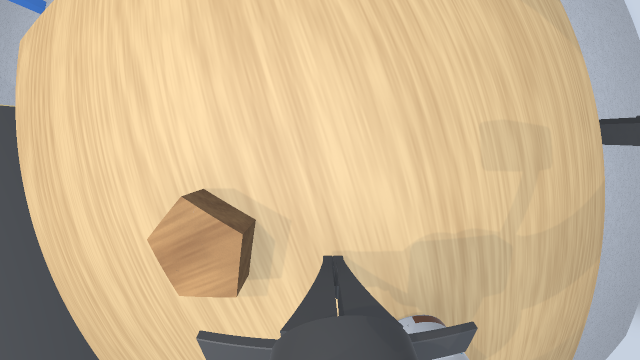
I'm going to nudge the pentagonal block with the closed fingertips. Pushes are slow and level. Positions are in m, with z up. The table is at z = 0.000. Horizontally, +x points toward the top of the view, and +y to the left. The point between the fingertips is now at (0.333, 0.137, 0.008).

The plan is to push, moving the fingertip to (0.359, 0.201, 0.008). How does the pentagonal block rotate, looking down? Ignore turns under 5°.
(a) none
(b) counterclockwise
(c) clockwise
b

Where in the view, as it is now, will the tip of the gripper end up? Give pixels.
(237, 224)

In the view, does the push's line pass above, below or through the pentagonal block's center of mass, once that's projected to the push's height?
Above it

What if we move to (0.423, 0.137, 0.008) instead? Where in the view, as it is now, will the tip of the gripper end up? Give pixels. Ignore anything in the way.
(333, 126)
